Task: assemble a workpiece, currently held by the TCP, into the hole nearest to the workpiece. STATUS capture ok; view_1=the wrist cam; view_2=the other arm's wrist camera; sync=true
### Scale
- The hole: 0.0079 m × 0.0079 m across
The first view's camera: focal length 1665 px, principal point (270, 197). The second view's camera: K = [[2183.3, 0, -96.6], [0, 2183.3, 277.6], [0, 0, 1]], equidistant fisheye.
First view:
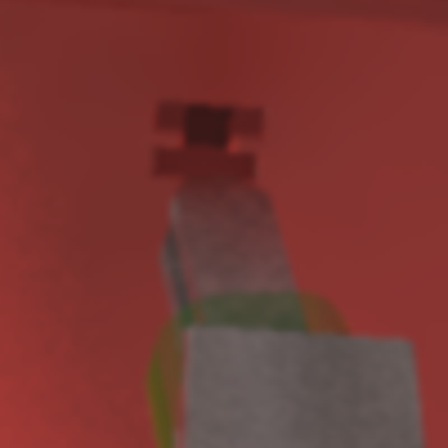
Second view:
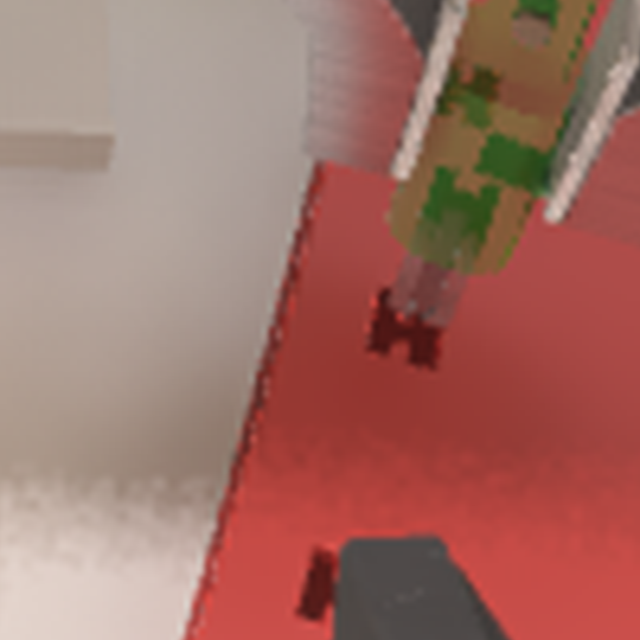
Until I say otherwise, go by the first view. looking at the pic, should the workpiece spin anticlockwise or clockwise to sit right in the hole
anticlockwise

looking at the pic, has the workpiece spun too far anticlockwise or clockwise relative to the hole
clockwise

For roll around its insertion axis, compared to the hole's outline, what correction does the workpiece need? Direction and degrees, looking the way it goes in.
Counterclockwise 6°

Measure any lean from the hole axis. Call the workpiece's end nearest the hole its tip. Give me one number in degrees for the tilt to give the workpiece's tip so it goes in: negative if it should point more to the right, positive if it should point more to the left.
-11°

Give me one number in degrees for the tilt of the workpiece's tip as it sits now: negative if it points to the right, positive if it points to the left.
+11°

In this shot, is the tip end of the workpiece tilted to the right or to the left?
It's tilted to the left.
